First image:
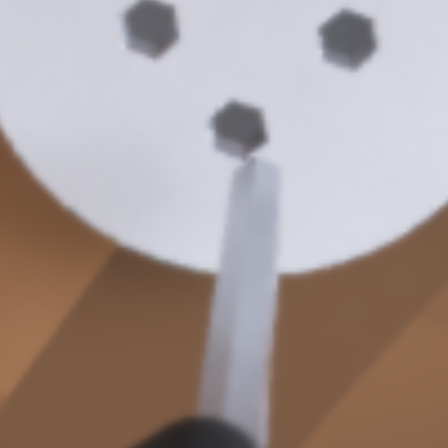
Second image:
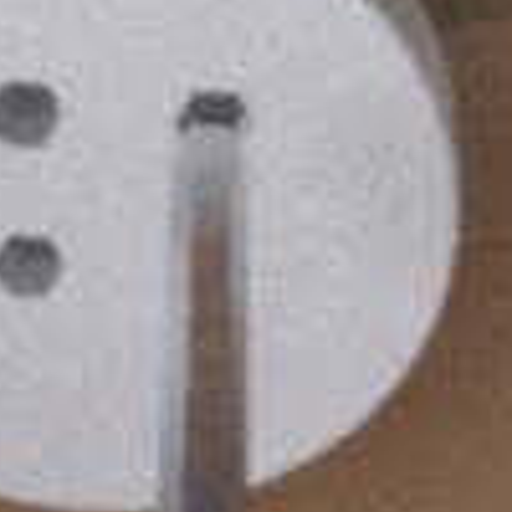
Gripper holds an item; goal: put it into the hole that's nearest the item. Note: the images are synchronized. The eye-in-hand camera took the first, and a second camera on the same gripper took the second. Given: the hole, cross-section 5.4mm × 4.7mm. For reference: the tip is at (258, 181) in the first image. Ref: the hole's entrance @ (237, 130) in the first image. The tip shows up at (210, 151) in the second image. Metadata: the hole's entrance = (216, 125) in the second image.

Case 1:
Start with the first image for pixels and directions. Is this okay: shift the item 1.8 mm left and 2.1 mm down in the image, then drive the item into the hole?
No. That move goes the wrong way. Roll the item 4 degrees counterclockwise, as seen from its back end. Move the item 1.8 mm left and 2.1 mm up in the image. Then slide it straight in.
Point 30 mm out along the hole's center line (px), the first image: (233, 235)
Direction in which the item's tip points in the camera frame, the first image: [0.00, -0.41, 0.91]
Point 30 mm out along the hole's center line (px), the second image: (189, 393)
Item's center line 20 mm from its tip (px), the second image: (206, 335)
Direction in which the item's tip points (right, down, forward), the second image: [0.01, -0.61, 0.79]
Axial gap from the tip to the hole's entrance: 8.2 mm
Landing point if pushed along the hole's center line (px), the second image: (216, 87)
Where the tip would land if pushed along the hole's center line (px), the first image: (258, 154)
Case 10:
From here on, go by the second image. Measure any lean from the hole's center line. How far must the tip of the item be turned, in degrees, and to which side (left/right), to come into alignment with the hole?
2 degrees, right
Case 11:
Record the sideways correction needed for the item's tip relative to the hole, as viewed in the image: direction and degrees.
Right, 2°
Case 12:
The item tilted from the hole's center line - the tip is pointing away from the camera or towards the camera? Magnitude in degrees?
0 degrees
